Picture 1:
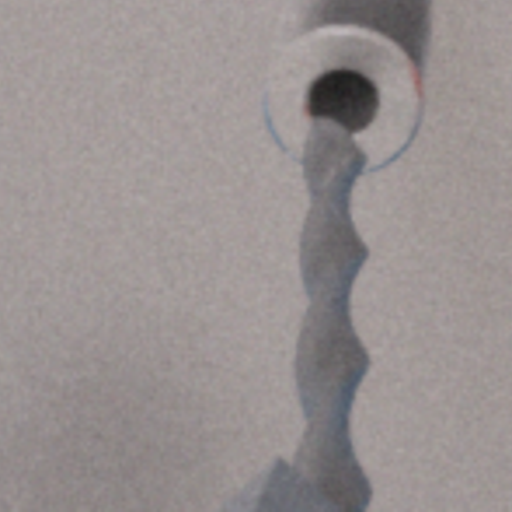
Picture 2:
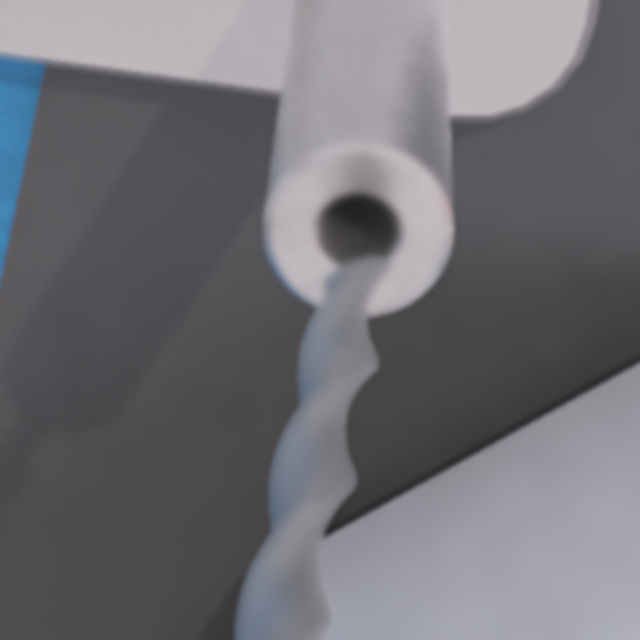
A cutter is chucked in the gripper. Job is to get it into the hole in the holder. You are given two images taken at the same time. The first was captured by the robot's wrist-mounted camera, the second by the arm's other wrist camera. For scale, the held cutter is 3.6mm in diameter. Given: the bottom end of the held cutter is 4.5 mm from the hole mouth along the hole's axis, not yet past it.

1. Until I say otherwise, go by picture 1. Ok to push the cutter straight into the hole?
Not yet. Tilt the cutter's rear end 5° left and 3° to the near side, pivoting on its leading end. Then push it straight in.
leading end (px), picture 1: (336, 138)
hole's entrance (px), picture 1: (342, 104)
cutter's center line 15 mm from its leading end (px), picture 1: (333, 294)
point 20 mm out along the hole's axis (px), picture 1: (310, 282)
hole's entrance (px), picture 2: (357, 234)
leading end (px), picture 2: (356, 275)
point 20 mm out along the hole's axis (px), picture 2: (346, 445)
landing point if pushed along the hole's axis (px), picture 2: (359, 234)
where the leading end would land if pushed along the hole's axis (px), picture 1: (342, 103)
